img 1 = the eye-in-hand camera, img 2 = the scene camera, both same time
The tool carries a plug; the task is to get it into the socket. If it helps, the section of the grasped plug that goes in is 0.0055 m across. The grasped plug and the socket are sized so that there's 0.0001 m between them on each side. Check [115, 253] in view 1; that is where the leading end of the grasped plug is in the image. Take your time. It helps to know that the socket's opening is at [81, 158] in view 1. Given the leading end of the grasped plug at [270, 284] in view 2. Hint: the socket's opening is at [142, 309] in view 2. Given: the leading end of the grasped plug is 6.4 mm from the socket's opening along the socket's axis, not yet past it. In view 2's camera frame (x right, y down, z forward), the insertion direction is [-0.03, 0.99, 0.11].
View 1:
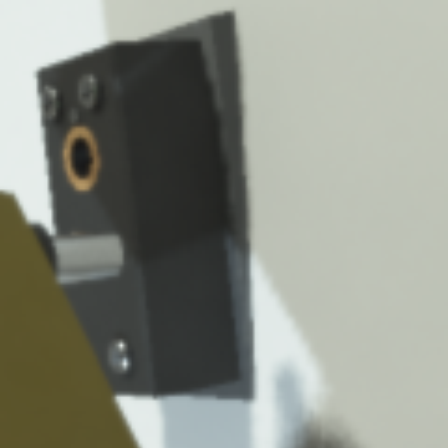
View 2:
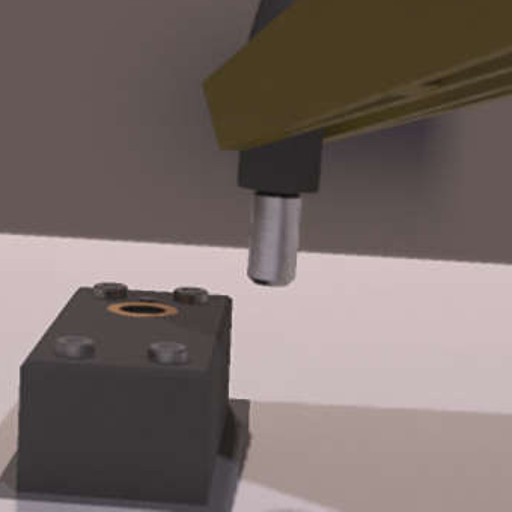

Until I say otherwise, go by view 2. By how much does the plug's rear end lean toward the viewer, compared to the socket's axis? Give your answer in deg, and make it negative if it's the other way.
-1
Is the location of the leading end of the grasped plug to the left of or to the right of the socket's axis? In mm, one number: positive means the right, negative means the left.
+15
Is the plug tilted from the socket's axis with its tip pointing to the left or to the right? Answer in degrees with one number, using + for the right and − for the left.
-2
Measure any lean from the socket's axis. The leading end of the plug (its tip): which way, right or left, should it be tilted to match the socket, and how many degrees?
Right, 2°
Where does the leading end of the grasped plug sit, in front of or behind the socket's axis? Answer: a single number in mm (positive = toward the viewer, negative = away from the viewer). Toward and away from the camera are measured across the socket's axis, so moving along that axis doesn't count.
+14
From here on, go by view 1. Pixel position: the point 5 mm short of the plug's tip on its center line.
[80, 257]
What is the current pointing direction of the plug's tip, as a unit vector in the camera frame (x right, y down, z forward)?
[0.88, -0.01, 0.47]
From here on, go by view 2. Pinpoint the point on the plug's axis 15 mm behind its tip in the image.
[280, 153]
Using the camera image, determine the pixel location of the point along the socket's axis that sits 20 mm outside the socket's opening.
[148, 147]
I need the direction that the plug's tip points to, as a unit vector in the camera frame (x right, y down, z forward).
[-0.06, 0.99, 0.09]
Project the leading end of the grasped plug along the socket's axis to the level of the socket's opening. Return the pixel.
[268, 338]
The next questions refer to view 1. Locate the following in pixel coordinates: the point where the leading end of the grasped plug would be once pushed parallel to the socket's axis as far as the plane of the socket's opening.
[159, 247]
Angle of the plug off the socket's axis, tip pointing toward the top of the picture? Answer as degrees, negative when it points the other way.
-1
